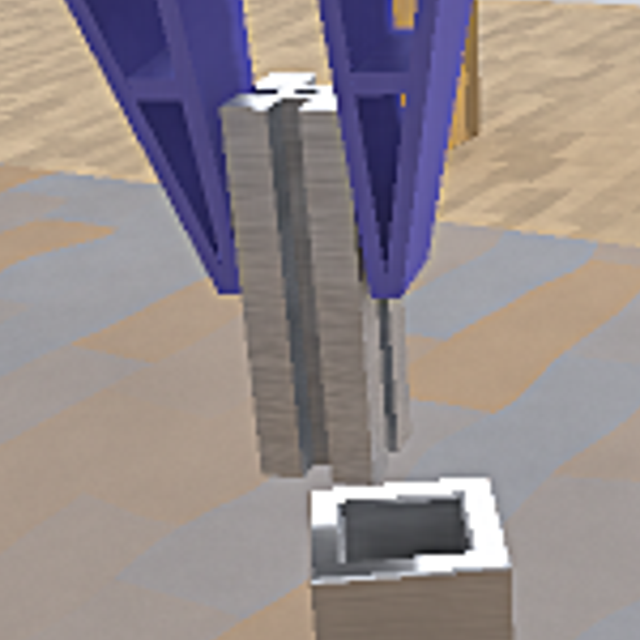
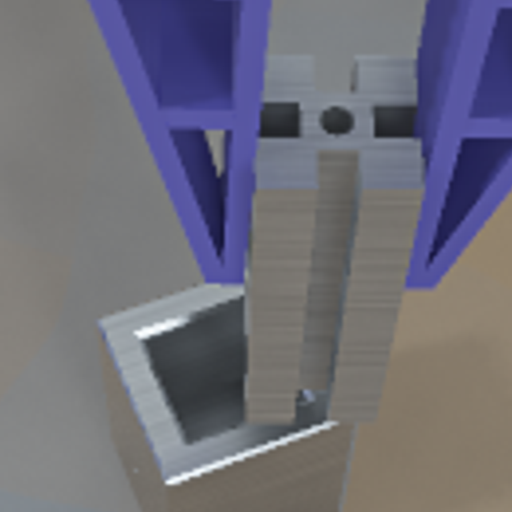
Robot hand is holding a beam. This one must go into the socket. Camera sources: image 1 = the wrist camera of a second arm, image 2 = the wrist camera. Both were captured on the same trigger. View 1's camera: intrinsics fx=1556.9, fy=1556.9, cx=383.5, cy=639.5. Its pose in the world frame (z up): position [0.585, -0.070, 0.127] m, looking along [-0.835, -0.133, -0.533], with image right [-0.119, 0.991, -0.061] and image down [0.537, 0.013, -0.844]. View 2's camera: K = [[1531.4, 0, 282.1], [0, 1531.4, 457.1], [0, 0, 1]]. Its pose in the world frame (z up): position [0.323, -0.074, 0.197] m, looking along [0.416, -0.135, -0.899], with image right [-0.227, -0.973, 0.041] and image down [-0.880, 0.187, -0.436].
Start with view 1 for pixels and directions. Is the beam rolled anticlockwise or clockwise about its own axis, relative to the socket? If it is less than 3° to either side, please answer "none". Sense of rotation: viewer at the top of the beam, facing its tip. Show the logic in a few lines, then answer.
Across its tip, its midline runs from (283, 449) to (393, 459)
Matched to the socket, that would run from (279, 459) to (396, 450)
So it's rolled about 22° clockwise
Final answer: Clockwise
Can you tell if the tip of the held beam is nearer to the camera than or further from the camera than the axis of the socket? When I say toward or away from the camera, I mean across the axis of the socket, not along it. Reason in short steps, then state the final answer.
View 1: tip at (337, 454), socket at (404, 525)
View 2: tip at (308, 365), socket at (223, 366)
Let g be the gap along the axis, d the offset away from view 1's camera, and s the offset to the right in view 1
s ≈ -7.8 mm
In view 1 it looks 9.6 mm out along the axis: 0.88 g + 0.47 d + 0.01 s = 9.6
In view 2 it looks 0.2 mm out along the axis: 0.49 g - 0.81 d - 0.33 s = 0.2
Solving: g = 7.1 mm, d = 7.2 mm
Final answer: Further
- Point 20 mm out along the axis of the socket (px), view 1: (395, 378)
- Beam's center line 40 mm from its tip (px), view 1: (311, 137)
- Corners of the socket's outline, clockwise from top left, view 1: (341, 502), (459, 493), (471, 550), (345, 560)
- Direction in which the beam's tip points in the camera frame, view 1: [0.06, 0.84, 0.53]
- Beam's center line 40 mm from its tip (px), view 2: (333, 155)
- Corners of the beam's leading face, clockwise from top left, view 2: (244, 310), (369, 310), (375, 422), (245, 422)
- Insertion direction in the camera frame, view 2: [-0.04, 0.44, 0.90]
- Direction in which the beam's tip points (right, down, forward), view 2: [-0.04, 0.44, 0.90]
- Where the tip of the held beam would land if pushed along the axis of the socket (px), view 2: (305, 394)
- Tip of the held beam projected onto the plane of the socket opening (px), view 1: (342, 504)
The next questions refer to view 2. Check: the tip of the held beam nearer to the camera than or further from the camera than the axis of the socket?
Nearer
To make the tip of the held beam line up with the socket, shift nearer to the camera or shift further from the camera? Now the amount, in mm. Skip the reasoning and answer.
Further, 3.2 mm
